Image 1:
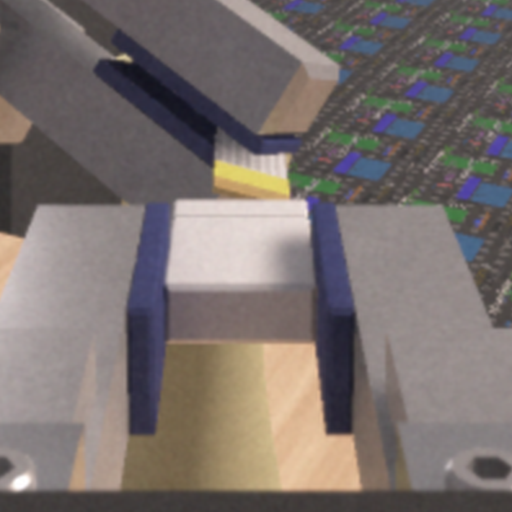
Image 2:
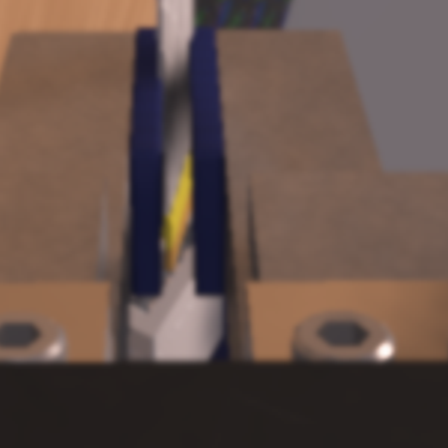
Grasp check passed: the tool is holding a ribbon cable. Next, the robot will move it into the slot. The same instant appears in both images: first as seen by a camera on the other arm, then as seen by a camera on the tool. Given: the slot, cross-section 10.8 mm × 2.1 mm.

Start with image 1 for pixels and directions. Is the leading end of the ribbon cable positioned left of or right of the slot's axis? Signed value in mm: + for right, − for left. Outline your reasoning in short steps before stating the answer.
Leading end at [251, 199], slot at [240, 226]
Gap along the axis ≈ 5.6 mm
Pushed straight in, it lands at [252, 216]
Its miss has a component of 11.8 px right
Scale that way ≈ 8.7 px/mm
Offset = 11.8 / 8.7 = 1.4 mm
Answer: 1.4

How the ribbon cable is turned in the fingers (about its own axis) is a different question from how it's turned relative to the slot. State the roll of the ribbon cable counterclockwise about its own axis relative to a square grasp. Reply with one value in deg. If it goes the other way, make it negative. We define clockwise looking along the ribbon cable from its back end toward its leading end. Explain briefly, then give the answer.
Across its leading end, its midline runs from [213, 189] to [290, 209]
Square in the fingers, that would run from [217, 180] to [285, 218]
So it's rolled about 15° clockwise
Answer: -15

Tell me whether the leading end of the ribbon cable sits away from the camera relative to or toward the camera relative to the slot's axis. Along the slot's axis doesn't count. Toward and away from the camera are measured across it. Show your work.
Image 1: leading end at [251, 199], slot at [240, 226]
Image 2: leading end at [180, 230], slot at [164, 264]
Let g be the gap along the axis, d the offset away from image 1's camera, and s the offset to the right in image 1
s ≈ 1.4 mm
In image 1 it looks 3.2 mm out along the axis: 0.36 g - 0.93 d + 0.01 s = 3.2
In image 2 it looks 3.3 mm out along the axis: 0.5 g + 0.46 d + 0.73 s = 3.3
Solving: g = 5.7 mm, d = -1.2 mm
Answer: Toward

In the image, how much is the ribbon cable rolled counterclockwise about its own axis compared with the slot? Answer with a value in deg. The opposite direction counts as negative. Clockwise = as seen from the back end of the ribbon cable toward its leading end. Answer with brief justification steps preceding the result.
Across its leading end, its midline runs from [213, 189] to [290, 209]
Matched to the slot, that would run from [211, 199] to [291, 199]
So it's rolled about 16° counterclockwise
Answer: 16

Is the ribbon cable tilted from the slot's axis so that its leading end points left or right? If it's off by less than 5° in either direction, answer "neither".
neither

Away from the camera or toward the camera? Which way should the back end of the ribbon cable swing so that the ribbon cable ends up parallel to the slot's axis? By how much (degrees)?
Toward, 1°
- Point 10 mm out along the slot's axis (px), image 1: [240, 196]
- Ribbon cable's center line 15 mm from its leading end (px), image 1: [250, 160]
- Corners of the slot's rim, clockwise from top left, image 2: [181, 220], [198, 228], [145, 311], [127, 301]
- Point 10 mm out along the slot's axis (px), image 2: [162, 211]
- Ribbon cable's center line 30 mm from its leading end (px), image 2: [176, 42]
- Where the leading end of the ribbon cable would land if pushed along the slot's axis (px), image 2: [180, 259]
